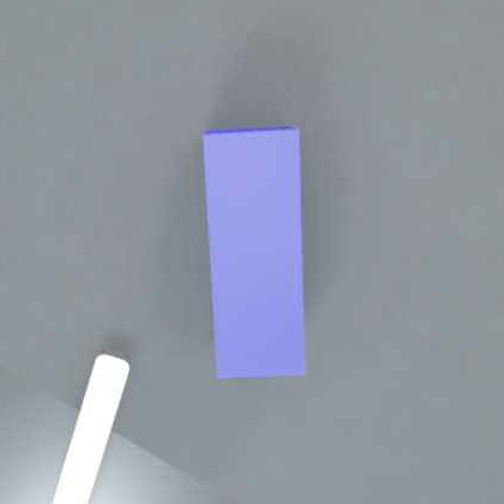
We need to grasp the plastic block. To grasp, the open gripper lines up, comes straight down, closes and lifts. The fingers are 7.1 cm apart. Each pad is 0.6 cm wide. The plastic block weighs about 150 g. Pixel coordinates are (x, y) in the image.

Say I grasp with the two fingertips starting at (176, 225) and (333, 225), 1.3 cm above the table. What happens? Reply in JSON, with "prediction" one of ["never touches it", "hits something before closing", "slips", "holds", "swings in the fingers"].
{"prediction": "holds"}
